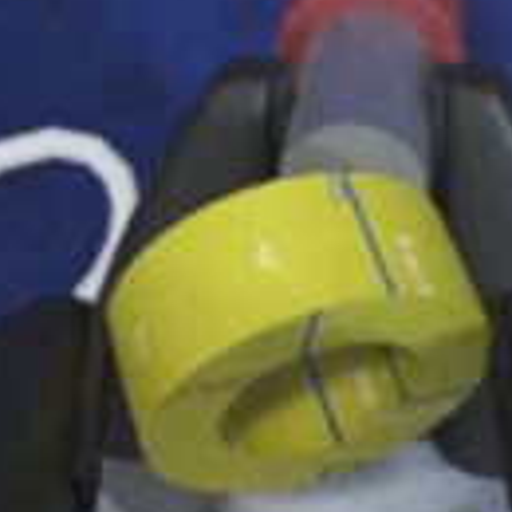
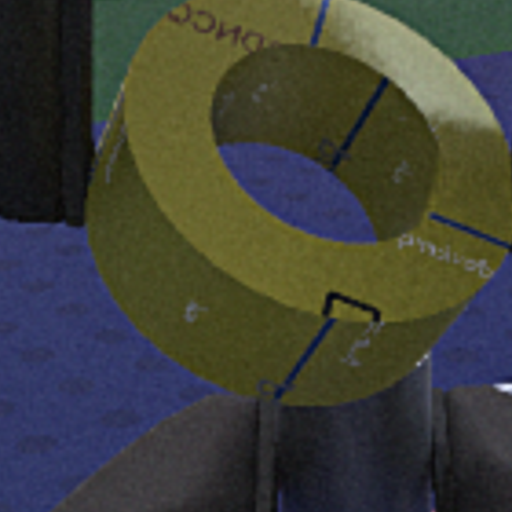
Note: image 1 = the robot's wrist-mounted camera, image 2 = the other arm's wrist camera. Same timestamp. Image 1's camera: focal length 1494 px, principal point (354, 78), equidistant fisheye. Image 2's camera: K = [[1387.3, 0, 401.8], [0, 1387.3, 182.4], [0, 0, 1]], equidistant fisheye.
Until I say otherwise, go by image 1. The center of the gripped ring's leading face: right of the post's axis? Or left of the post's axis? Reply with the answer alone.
left
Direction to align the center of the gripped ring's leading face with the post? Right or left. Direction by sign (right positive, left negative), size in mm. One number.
6
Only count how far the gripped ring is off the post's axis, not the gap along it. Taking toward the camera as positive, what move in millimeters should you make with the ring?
4 mm
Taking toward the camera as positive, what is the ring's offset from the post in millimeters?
-4 mm
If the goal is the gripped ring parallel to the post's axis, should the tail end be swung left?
yes
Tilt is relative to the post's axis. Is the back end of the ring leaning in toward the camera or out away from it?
away
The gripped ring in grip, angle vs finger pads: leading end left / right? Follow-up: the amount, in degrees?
16.8° left
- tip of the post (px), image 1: (352, 190)
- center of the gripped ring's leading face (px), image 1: (277, 282)
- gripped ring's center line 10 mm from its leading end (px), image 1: (307, 364)
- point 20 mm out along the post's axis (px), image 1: (339, 297)
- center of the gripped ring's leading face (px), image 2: (273, 234)
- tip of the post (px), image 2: (350, 338)
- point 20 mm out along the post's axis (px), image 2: (344, 158)
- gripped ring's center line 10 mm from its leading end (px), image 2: (311, 170)
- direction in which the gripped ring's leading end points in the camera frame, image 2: [-0.40, 0.58, 0.71]
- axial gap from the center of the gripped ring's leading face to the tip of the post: 14 mm
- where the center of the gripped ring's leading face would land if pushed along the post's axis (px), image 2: (280, 357)
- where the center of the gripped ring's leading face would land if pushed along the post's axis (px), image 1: (290, 210)
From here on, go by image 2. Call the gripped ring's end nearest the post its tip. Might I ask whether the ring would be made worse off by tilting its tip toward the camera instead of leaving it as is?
No
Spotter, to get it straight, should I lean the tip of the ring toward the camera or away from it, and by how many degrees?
Toward the camera, 24.2°
